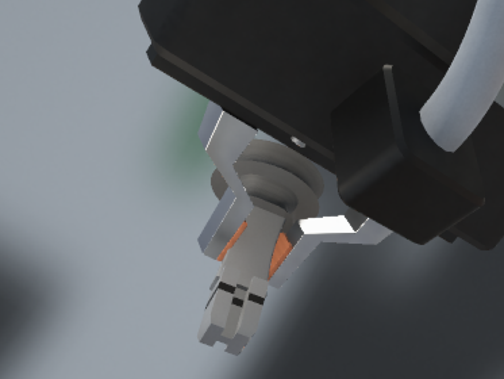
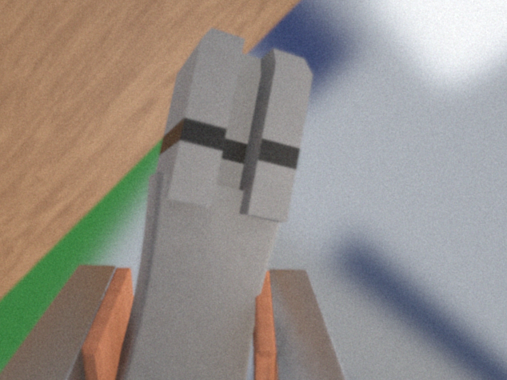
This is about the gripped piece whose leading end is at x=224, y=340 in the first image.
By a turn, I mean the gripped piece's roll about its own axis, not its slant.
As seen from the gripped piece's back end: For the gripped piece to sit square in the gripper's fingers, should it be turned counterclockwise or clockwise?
Counterclockwise
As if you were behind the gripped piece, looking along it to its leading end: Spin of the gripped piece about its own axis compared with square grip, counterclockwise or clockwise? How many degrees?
Clockwise, 19°
